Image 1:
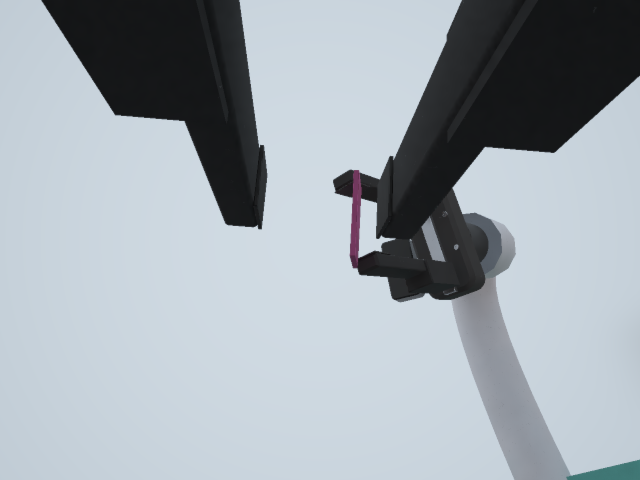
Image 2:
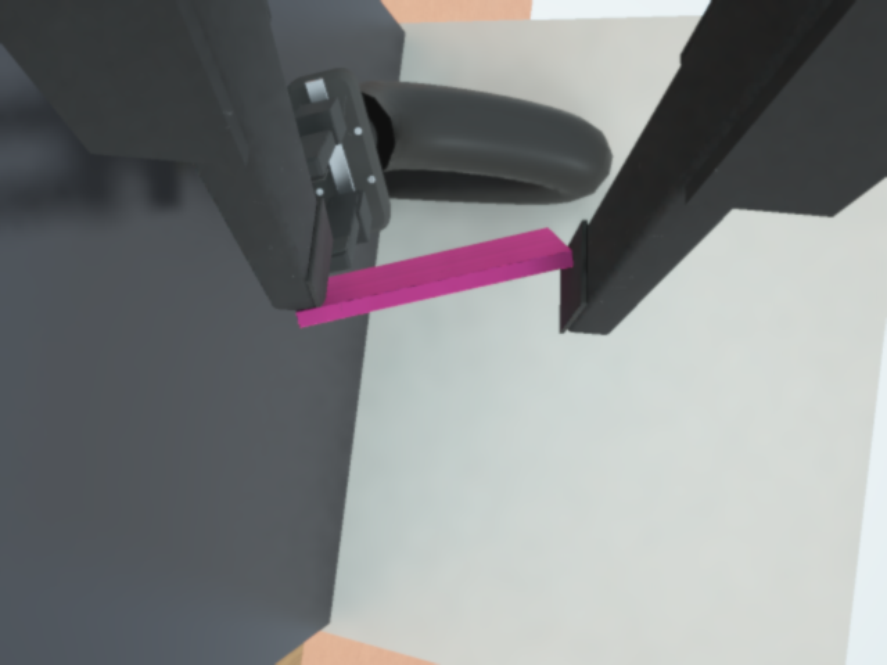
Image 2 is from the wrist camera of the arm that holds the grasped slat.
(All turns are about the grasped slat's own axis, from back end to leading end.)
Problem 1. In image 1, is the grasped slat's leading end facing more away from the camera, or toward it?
Toward
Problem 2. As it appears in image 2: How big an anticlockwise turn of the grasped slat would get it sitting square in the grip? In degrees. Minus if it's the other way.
-18
